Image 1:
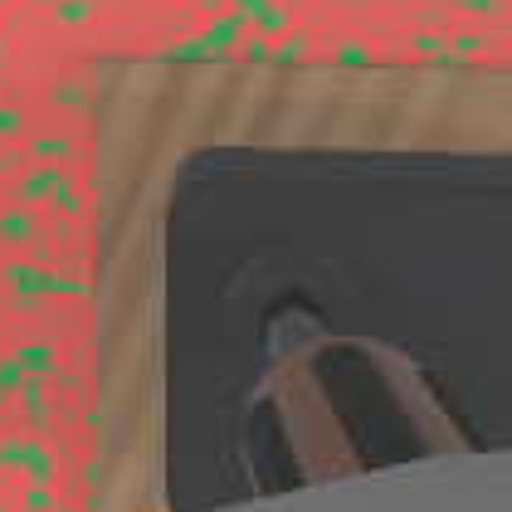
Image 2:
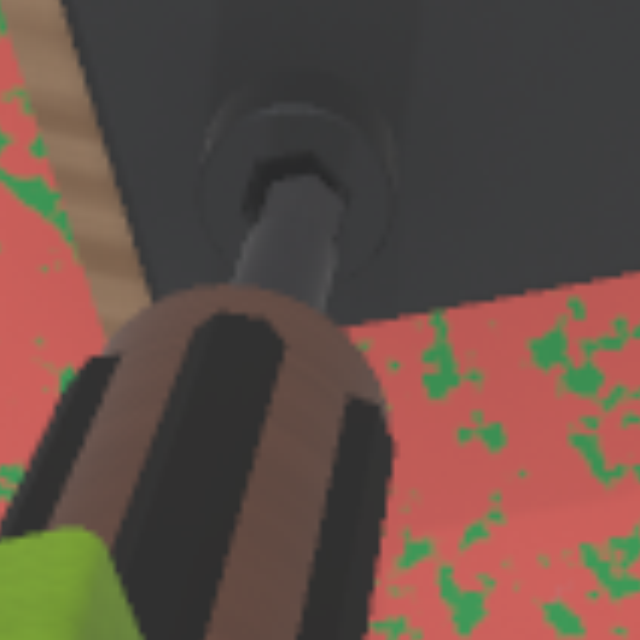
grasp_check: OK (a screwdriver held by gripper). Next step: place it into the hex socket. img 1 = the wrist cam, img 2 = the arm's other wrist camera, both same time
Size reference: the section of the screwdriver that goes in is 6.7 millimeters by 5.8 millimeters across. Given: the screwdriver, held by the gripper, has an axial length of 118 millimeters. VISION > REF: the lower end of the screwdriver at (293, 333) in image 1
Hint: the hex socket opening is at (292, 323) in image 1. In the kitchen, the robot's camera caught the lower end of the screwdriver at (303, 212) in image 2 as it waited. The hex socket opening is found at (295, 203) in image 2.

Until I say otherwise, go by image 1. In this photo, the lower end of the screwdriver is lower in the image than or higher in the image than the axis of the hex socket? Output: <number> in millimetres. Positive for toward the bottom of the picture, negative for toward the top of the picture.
0.7
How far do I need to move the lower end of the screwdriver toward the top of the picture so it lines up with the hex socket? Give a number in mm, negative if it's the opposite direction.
0.7
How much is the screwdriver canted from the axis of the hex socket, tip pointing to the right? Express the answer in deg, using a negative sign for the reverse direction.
-5
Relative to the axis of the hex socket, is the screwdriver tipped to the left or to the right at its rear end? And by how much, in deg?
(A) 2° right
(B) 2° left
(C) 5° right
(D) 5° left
C
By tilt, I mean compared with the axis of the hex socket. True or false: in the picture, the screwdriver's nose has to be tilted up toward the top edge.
True
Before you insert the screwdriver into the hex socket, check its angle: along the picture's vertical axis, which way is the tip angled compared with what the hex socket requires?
Down
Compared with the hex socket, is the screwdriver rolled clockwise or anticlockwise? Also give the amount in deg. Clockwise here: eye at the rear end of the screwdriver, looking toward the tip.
Anticlockwise, 2°
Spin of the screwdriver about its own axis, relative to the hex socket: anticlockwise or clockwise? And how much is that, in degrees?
Anticlockwise, 2°
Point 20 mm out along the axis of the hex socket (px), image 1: (296, 370)
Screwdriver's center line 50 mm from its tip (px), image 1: (355, 459)
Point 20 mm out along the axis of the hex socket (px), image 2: (281, 317)
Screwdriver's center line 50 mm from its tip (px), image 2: (219, 491)
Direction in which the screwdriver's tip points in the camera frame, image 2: [0.06, -0.53, 0.85]
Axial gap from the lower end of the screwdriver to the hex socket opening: 2.1 mm
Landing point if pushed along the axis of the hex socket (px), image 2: (304, 201)
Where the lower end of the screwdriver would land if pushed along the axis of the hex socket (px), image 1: (292, 329)
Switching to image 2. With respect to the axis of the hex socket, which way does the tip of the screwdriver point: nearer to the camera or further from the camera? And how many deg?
Further, 4°
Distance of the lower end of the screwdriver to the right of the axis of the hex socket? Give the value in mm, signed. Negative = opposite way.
0.7
